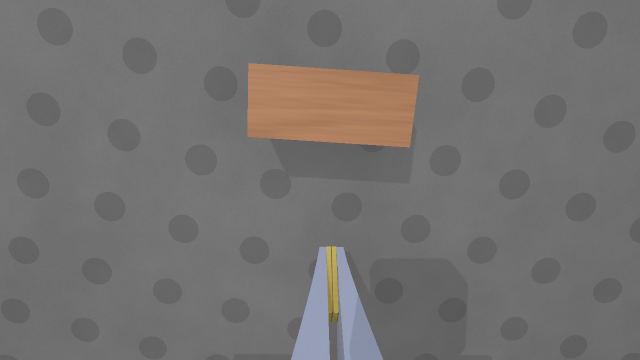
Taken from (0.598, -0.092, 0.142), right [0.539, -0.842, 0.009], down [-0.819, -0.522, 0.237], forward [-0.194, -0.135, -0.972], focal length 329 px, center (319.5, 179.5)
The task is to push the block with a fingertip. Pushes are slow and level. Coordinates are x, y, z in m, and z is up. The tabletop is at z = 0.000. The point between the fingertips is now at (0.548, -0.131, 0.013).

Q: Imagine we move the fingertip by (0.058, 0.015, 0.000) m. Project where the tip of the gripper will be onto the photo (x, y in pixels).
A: (381, 117)

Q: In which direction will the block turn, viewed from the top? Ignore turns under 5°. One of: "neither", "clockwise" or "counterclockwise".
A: counterclockwise

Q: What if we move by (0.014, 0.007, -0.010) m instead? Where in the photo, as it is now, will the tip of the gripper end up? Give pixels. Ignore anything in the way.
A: (333, 209)

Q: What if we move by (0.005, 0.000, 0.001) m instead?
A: (336, 244)
